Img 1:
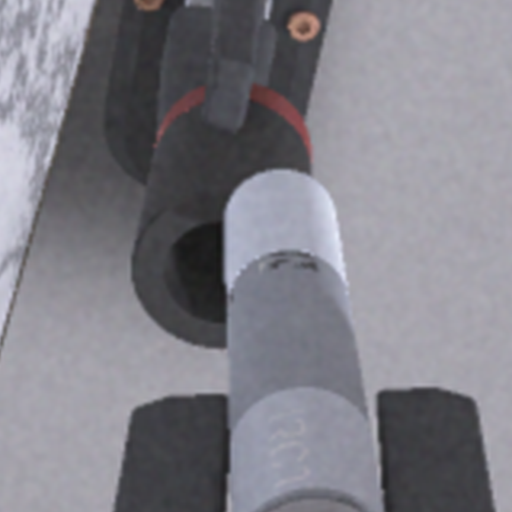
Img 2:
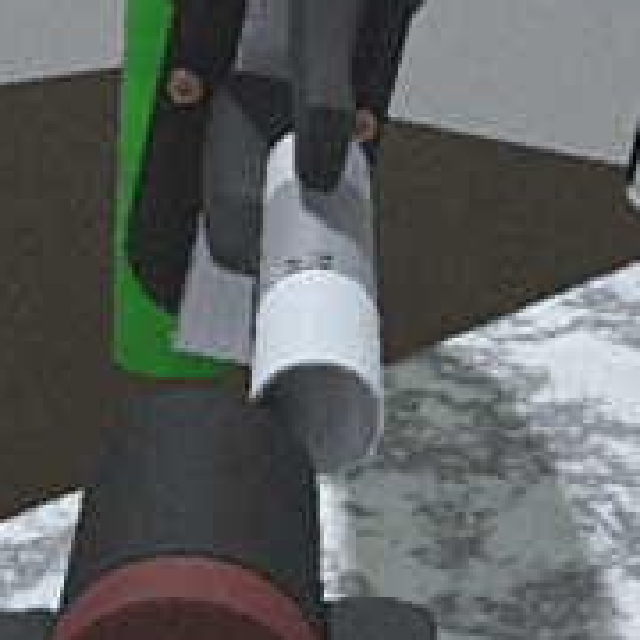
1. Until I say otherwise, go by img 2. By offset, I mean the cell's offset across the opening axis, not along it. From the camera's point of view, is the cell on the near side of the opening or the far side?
The near side.

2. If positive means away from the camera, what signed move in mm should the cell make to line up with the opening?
+5 mm

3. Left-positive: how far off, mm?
-9 mm

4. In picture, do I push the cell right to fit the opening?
No

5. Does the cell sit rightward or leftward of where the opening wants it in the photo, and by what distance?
Rightward, 9 mm

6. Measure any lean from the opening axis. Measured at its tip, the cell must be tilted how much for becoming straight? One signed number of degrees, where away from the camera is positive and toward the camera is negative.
-4°
